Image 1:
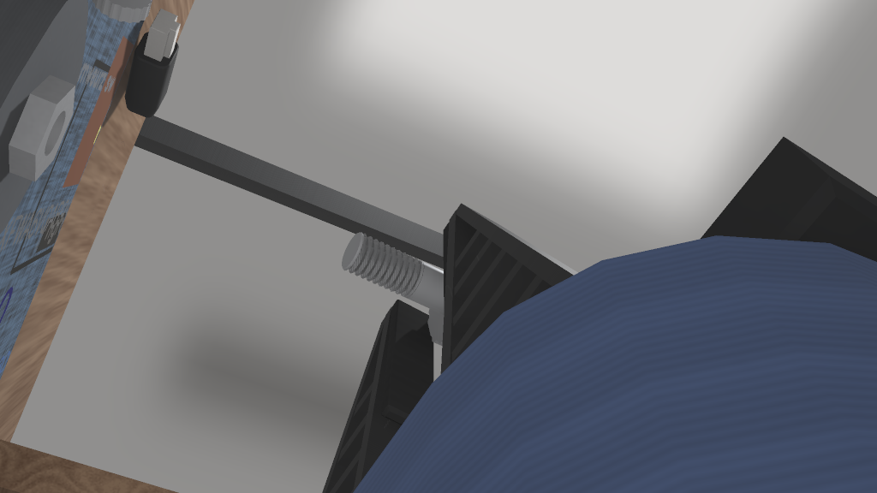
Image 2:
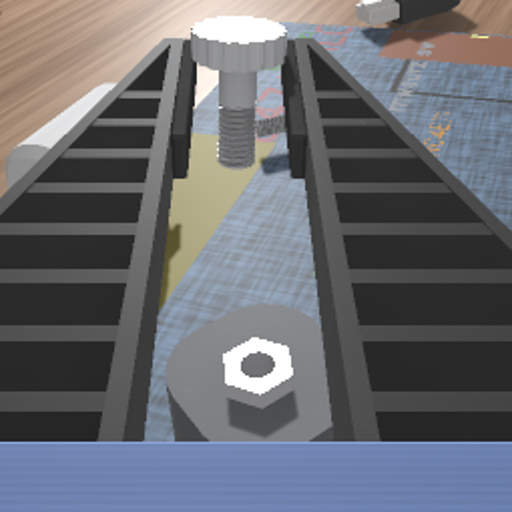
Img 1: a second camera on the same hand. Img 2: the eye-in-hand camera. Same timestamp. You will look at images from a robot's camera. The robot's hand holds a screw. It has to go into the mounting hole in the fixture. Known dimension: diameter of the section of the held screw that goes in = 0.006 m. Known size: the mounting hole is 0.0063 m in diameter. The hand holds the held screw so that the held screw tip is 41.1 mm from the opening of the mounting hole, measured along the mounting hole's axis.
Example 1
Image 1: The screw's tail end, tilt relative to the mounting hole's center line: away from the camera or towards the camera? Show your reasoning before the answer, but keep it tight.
Tip at (351, 250)
10 mm back along its center line: (411, 278)
If it were straight, that would be at (415, 275)
The difference has a component of 2.2 px away from the camera
At about 1.65 px/mm, that's 2.2 / 1.65 = 1.3 mm
Its tail end leans asin(1.3 / 10) = 7° that way, so its tip points towards the camera
So: Away
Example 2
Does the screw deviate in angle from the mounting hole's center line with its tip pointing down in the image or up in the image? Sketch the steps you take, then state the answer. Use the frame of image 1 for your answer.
Tip at (351, 250)
10 mm back along its center line: (411, 278)
If it were straight, that would be at (415, 275)
The difference has a component of 4.0 px down in the image
At about 6.95 px/mm, that's 4.0 / 6.95 = 0.6 mm
Its tail end leans asin(0.6 / 10) = 3° that way, so its tip points up in the image
So: Up
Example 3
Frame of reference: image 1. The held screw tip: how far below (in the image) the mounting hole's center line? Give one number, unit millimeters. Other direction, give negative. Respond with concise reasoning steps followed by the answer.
Tip at (351, 250), mounting hole at (55, 133)
Gap along the axis ≈ 41.1 mm
Pushed straight in, it lands at (54, 133)
Its miss has a component of 0.6 px down in the image
Scale that way ≈ 7.81 px/mm
Offset = 0.6 / 7.81 = 0.1 mm
So: +0.1
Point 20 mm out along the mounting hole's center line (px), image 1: (206, 192)
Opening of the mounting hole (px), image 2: (257, 364)
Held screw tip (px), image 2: (236, 162)
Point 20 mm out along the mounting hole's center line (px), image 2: (247, 271)
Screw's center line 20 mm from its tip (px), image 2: (238, 40)
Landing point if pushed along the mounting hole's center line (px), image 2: (257, 365)
